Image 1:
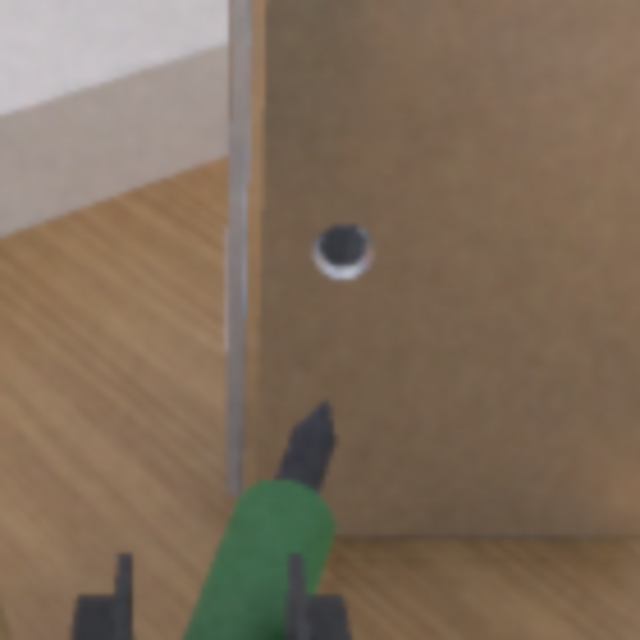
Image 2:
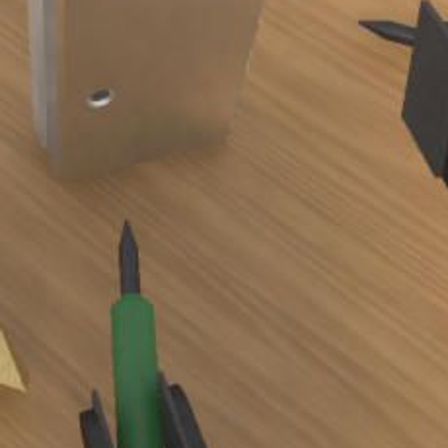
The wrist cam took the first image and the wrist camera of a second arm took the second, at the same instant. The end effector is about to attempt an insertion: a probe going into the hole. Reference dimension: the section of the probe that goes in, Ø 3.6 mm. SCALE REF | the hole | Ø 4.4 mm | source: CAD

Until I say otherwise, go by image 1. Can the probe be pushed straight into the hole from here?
No. Swing the probe's back end 13.9 deg right, pivoting on its tip. Shift the probe 3.0 mm right and 1.2 mm away from the camera. Then guide it straight in.
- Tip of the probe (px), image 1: (326, 403)
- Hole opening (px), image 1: (343, 251)
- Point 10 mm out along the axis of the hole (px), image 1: (350, 304)
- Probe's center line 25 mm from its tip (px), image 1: (259, 590)
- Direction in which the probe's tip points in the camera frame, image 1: [0.24, -0.59, 0.77]
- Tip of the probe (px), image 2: (126, 220)
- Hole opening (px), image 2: (100, 98)
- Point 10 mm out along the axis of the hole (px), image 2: (115, 139)
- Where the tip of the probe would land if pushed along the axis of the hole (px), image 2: (86, 99)
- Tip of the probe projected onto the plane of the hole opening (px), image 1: (310, 243)
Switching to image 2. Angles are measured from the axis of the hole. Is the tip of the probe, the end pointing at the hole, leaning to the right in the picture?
Yes
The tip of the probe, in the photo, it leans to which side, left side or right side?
right
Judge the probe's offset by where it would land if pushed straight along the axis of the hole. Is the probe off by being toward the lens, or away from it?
Toward the lens, 1.4 mm.
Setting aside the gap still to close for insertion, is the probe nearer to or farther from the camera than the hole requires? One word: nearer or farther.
nearer
